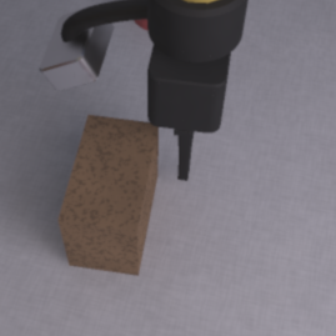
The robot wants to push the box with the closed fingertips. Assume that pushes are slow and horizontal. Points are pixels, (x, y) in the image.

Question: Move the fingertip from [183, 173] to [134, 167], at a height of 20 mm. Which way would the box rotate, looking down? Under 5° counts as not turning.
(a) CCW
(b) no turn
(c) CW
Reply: a

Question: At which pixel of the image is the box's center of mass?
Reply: [113, 195]

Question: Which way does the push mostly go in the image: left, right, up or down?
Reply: left
